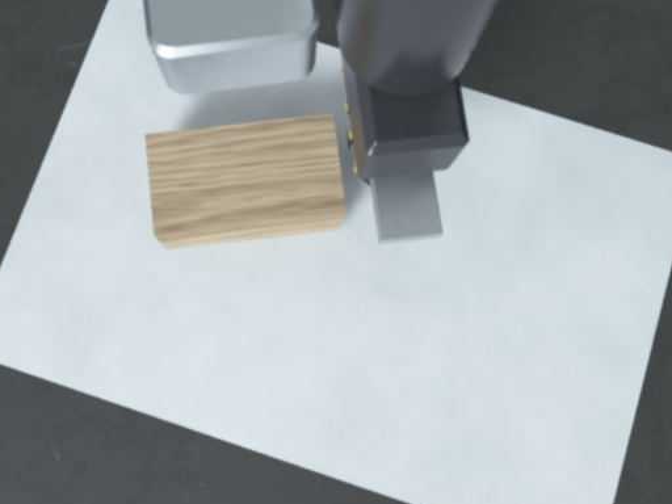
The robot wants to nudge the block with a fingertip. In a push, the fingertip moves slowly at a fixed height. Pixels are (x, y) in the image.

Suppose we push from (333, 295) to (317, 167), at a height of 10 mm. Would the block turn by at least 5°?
Yes
